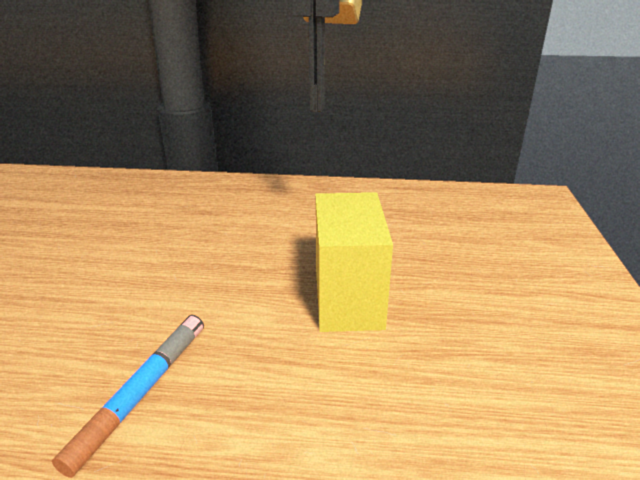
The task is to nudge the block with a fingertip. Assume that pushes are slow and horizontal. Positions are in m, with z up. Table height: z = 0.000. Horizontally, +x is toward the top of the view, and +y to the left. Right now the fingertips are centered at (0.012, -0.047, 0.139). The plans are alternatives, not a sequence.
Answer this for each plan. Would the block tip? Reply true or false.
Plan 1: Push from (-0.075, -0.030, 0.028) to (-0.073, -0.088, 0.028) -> false
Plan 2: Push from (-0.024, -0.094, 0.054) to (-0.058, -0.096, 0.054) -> false
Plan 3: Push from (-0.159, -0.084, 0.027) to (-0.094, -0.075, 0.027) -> false
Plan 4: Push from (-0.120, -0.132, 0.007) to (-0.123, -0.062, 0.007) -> false
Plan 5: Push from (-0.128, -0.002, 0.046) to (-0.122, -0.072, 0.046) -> false
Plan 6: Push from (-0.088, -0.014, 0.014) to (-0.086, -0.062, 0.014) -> false
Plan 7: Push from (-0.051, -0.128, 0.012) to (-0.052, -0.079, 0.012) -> false
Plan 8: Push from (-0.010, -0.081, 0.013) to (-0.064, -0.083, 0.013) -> false
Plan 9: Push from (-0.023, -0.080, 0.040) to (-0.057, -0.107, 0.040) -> false
